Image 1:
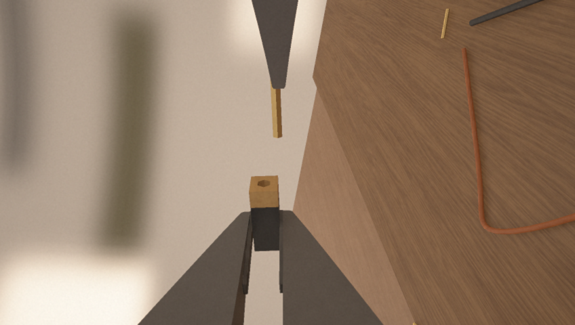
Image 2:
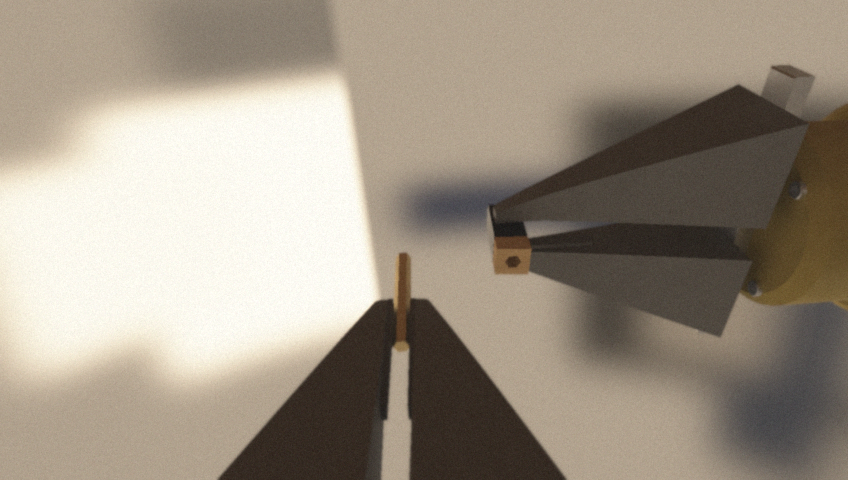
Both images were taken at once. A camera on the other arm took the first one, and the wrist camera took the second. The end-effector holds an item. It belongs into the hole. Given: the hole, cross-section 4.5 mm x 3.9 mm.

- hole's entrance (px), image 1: [263, 183]
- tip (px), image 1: [277, 136]
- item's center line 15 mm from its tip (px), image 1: [276, 98]
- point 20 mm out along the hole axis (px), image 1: [259, 124]
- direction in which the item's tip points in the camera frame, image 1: [0.02, 0.87, 0.49]
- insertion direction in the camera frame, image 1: [0.03, 0.88, 0.47]
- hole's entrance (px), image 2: [512, 261]
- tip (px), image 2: [403, 257]
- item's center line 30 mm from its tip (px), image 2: [401, 338]
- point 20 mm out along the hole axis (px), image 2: [524, 311]
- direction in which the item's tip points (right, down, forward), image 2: [-0.03, -0.56, 0.83]
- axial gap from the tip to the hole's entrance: 2.7 mm
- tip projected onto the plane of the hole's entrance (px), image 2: [403, 251]
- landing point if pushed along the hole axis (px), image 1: [278, 142]

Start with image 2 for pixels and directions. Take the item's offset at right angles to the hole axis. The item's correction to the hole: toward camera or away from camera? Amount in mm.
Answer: Away from camera, 6.9 mm.

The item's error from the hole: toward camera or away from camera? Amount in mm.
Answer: Toward camera, 6.9 mm.

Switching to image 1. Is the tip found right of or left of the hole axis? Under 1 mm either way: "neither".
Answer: right

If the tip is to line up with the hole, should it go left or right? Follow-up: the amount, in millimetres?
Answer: left, 5.7 mm
